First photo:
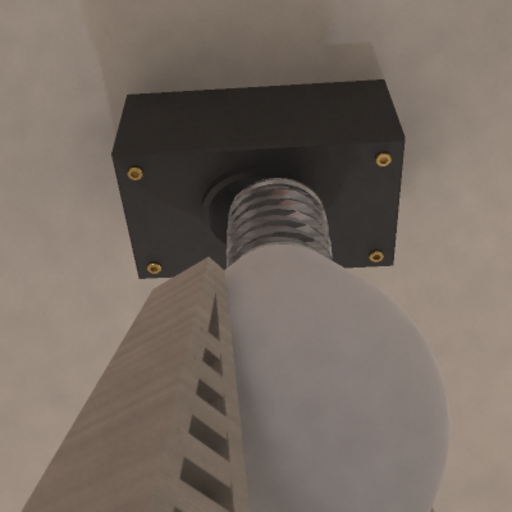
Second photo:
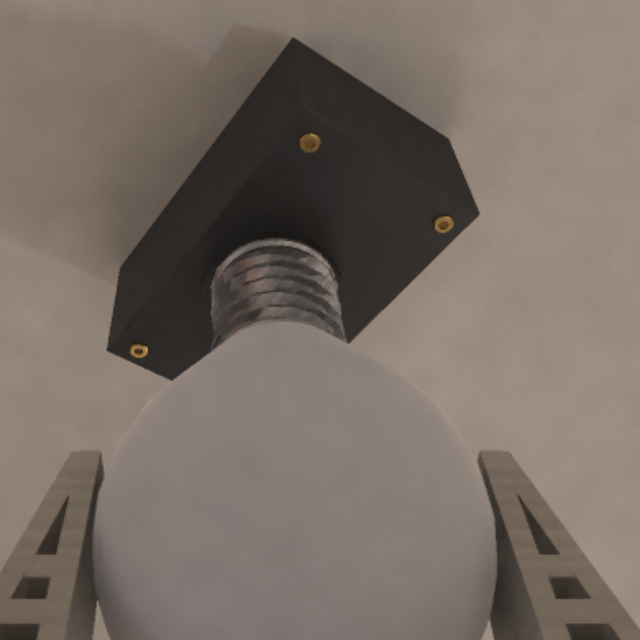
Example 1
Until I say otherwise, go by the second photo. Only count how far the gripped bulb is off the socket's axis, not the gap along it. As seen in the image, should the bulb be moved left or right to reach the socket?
Left
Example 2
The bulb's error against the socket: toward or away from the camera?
Toward
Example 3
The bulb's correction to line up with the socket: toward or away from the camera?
Away
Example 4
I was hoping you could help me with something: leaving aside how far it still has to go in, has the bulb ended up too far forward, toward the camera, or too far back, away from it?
forward
